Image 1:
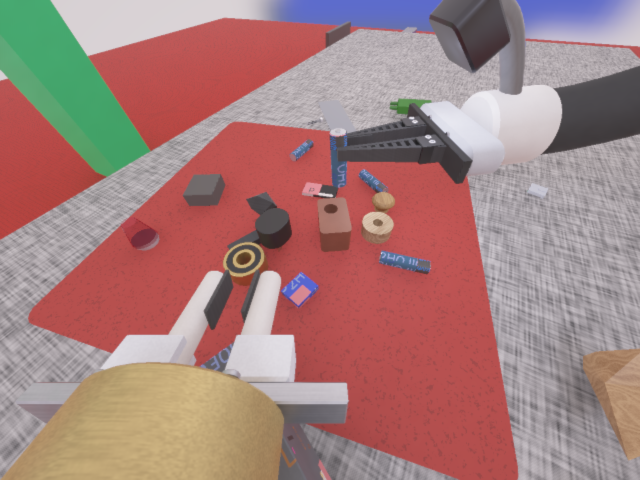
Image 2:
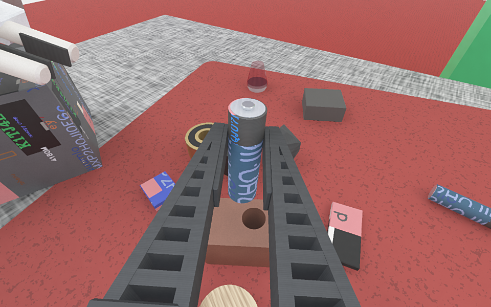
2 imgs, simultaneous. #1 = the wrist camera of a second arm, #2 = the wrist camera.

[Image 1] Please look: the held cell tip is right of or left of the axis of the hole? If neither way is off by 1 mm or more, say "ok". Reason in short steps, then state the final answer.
Tip at (339, 183), hole at (330, 208)
Gap along the axis ≈ 39.3 mm
Pushed straight in, it lands at (338, 212)
Its miss has a component of 7.3 px right
Scale that way ≈ 0.9 px/mm
Offset = 7.3 / 0.9 = 8.1 mm
Answer: Right

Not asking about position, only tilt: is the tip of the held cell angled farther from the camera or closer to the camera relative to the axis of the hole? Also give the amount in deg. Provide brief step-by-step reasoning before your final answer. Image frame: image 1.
If it were straight, the held cell would be seen about 52° from end-on
It's seen about 55° from end-on
Its rear end leans 55 - 52 = 3° farther from the camera, so its tip points closer to the camera
Answer: Closer, 3°

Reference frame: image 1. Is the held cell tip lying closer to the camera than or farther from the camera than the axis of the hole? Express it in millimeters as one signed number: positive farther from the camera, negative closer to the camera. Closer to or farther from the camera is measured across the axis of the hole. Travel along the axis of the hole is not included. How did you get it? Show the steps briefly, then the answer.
Image 1: tip at (339, 183), hole at (330, 208)
Image 2: tip at (242, 192), hole at (253, 218)
Let g be the gap along the axis, d the offset away from image 1's camera, and s the offset to the right in image 1
s ≈ 8.1 mm
In image 1 it looks 24.4 mm out along the axis: 0.72 g + 0.7 d - 0.02 s = 24.4
In image 2 it looks -6.2 mm across the axis (right is positive): 0.99 d - 0.14 s = -6.2
Solving: g = 39.1 mm, d = -5.1 mm
Answer: -5.1

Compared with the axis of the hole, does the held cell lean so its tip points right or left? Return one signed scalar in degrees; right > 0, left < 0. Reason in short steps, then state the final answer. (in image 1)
Tip at (339, 183)
50 mm back along its center line: (338, 131)
If it were straight, that would be at (341, 133)
The difference has a component of 3.5 px left
At about 1.24 px/mm, that's 3.5 / 1.24 = 2.8 mm
Its rear end leans asin(2.8 / 50) = 3° that way, so its tip points right
Answer: 3
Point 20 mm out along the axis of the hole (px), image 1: (331, 195)
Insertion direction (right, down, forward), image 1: [0.03, 0.62, 0.79]
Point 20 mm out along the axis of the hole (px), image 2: (254, 201)
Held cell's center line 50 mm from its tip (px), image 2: (247, 107)
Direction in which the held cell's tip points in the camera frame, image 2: [-0.05, 0.73, 0.68]
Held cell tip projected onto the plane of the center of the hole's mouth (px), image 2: (243, 228)
